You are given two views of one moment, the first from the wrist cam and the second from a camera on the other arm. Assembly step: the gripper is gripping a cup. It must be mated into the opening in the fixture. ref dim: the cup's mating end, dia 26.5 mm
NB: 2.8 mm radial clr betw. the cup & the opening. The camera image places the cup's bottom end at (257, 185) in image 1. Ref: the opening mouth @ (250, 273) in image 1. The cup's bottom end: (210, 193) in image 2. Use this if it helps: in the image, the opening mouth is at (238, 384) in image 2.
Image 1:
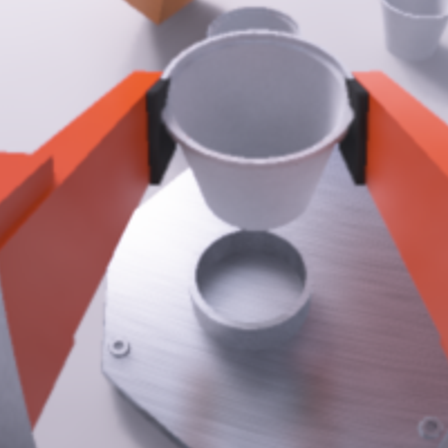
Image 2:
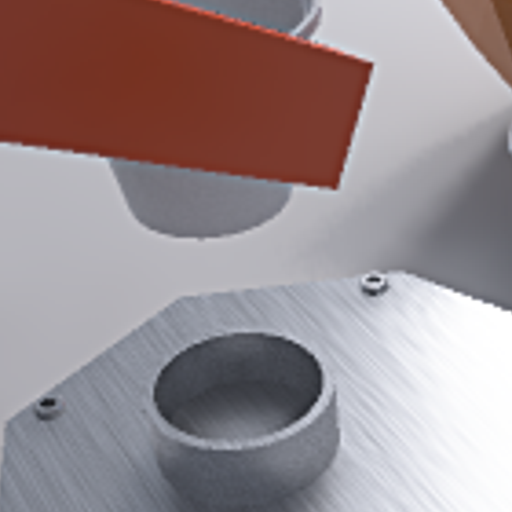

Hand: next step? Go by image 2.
Move the cup 2.2 mm farther from the camera. Then guide it straight in.
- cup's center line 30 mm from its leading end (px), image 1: (257, 89)
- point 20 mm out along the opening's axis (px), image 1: (250, 234)
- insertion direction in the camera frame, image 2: [0.02, 0.70, 0.72]
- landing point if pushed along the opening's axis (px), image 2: (241, 391)
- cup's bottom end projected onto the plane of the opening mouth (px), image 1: (257, 276)
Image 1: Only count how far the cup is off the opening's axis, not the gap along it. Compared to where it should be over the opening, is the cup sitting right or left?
right
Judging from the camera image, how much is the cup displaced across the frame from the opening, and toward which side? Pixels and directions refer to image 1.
1.9 mm toward the right
